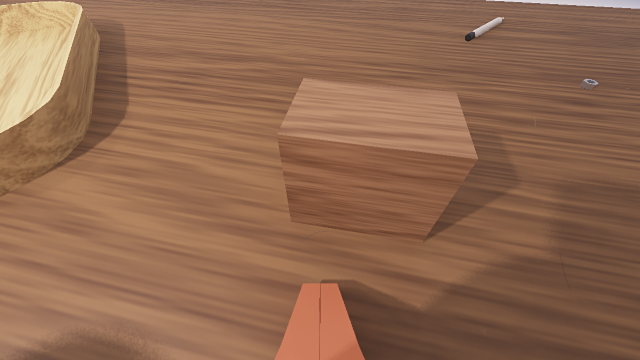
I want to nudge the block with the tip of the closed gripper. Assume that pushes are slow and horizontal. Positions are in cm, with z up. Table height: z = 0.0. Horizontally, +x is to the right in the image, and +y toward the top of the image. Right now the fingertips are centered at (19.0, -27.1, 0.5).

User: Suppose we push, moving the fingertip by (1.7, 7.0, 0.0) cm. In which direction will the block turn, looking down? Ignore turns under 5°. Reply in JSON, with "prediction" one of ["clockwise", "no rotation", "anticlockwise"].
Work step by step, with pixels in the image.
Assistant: The push goes from (320, 290) to (347, 169).
In the image, it goes mostly up.
The center of mass is at (364, 163). Projected to the push's height, it's at (358, 194).
The push's line passes left of the center of mass.
Pushing up, left of the center of mass, turns it clockwise.
Answer: {"prediction": "clockwise"}

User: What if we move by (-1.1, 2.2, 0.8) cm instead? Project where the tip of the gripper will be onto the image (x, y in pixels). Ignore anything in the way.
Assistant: (294, 234)

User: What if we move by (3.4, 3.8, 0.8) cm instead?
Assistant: (388, 204)
